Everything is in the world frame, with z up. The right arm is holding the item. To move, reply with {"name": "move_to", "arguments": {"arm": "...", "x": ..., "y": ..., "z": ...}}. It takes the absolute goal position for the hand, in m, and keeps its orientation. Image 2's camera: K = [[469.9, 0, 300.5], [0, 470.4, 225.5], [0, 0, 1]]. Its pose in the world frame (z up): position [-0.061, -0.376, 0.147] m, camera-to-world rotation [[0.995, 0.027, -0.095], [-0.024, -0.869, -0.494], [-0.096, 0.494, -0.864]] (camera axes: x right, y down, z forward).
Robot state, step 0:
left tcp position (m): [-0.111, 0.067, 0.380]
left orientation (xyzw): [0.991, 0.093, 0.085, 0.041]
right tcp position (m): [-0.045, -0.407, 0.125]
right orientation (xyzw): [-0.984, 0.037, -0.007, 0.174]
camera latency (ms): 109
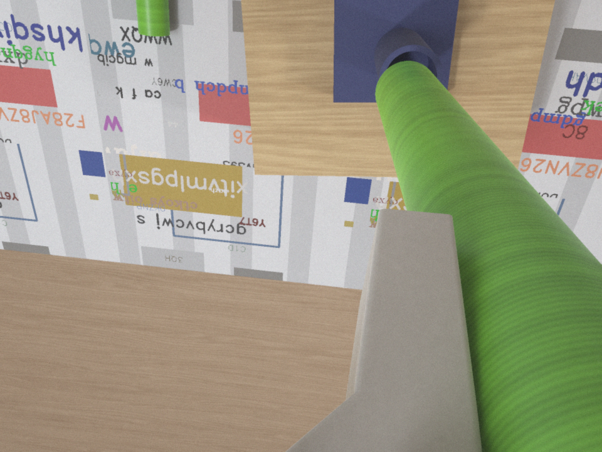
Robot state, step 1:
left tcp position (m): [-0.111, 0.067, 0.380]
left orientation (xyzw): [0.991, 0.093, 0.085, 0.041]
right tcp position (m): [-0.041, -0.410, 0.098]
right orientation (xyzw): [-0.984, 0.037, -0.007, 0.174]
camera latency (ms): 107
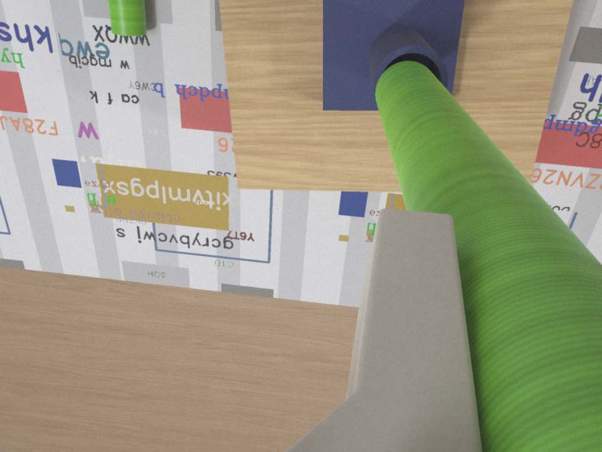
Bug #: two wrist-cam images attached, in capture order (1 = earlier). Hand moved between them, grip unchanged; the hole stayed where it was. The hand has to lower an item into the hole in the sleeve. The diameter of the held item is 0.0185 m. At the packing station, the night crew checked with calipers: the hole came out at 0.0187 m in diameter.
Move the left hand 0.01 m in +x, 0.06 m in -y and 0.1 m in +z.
{"name": "move_to", "arguments": {"arm": "left", "x": -0.101, "y": 0.007, "z": 0.480}}
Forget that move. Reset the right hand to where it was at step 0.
{"name": "move_to", "arguments": {"arm": "right", "x": -0.045, "y": -0.407, "z": 0.125}}
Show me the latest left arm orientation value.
[0.991, 0.093, 0.085, 0.041]
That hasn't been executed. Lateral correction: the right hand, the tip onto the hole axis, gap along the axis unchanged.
{"name": "move_to", "arguments": {"arm": "right", "x": -0.039, "y": -0.408, "z": 0.098}}
